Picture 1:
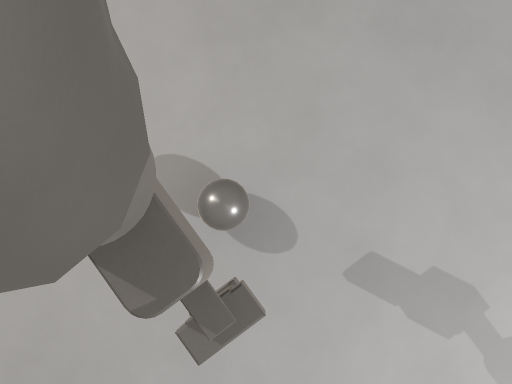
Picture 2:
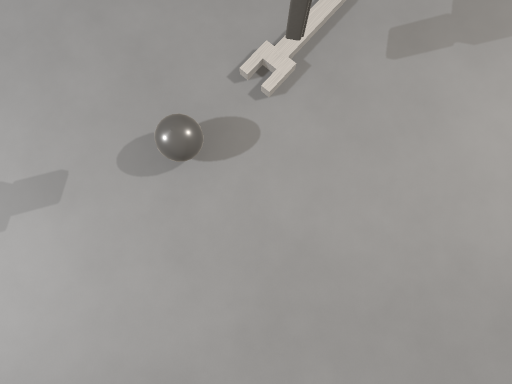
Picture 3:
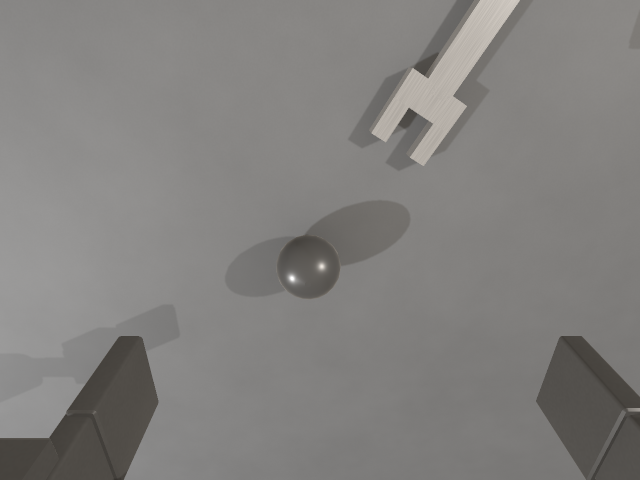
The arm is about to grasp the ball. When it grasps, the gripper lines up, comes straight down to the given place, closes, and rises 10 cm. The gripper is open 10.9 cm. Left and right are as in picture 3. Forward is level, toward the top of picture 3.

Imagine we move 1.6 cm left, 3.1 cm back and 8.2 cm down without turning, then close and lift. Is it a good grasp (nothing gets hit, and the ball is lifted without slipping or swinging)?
No.

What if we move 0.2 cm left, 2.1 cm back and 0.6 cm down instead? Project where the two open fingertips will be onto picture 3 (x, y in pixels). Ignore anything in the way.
(165, 406) and (511, 404)

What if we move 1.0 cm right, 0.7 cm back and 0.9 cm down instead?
(200, 364) and (555, 364)

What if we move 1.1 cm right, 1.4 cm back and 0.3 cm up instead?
(196, 414) and (578, 413)
